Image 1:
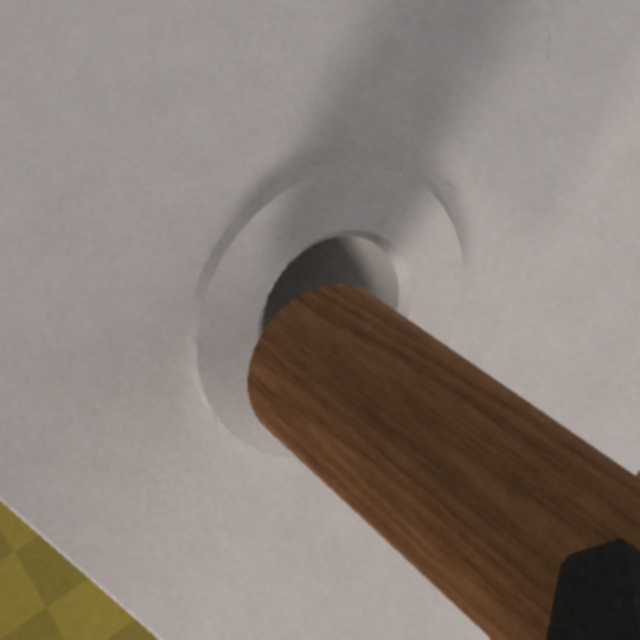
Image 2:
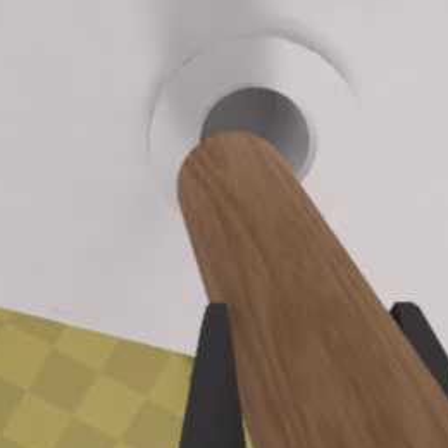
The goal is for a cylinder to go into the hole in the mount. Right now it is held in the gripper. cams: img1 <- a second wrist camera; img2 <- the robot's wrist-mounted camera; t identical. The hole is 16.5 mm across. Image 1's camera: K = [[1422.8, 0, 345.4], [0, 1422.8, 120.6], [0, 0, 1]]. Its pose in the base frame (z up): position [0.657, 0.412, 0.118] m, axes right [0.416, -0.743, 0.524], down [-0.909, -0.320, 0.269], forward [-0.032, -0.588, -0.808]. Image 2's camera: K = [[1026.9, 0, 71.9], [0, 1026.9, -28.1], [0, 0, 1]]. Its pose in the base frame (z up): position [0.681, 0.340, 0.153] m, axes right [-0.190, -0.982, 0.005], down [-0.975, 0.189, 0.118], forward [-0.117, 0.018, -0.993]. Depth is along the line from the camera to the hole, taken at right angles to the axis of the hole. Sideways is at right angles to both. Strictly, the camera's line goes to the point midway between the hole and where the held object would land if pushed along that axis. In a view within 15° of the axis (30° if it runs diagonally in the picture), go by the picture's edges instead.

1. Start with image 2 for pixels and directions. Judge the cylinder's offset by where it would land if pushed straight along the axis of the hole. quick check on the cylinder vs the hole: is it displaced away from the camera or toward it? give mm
away from the camera, 2 mm

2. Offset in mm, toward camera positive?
-2 mm
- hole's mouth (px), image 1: (337, 314)
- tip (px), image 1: (322, 363)
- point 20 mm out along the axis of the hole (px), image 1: (451, 398)
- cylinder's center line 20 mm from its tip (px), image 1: (442, 459)
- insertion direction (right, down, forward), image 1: [-0.52, -0.27, 0.81]
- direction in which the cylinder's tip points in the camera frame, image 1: [-0.52, -0.27, 0.81]
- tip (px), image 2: (233, 187)
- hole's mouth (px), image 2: (256, 142)
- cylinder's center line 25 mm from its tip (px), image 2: (266, 257)
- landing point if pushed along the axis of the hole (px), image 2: (225, 170)
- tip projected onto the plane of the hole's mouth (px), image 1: (284, 332)
